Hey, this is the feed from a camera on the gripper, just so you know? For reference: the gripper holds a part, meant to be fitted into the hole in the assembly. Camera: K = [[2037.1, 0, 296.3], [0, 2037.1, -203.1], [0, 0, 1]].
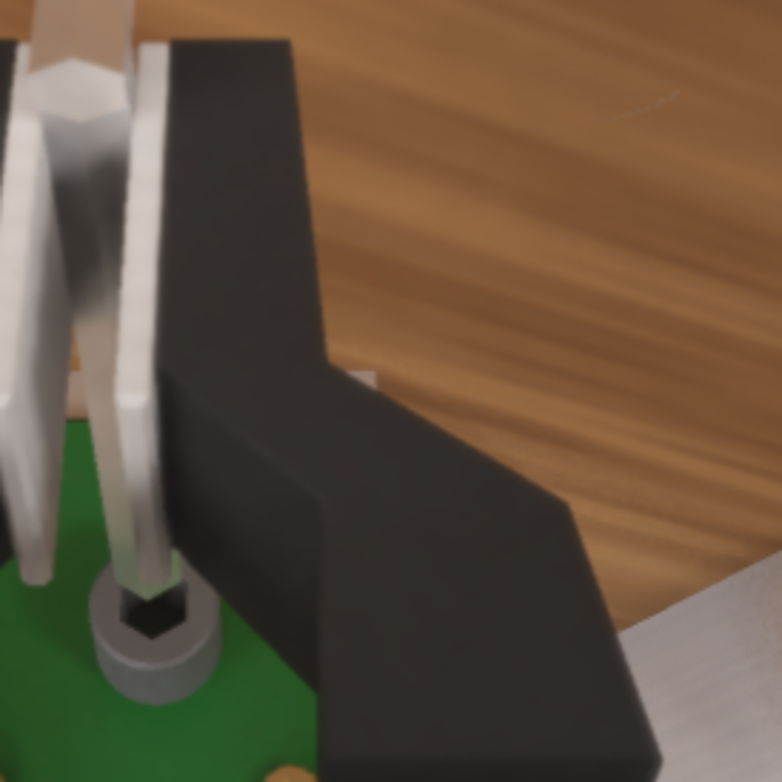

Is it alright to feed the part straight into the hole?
Yes. It's lined up and straight, so slide it straight in.
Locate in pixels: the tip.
(149, 565)
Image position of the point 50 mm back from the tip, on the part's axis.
(107, 246)
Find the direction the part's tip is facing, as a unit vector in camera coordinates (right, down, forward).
[0.00, 0.69, 0.73]
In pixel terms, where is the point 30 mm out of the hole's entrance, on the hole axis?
(133, 440)
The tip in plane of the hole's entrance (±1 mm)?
no
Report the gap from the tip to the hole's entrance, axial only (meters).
0.007 m
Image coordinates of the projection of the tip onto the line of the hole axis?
(149, 565)
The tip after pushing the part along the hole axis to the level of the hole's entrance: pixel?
(153, 601)
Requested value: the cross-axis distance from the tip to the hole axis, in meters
0.000 m
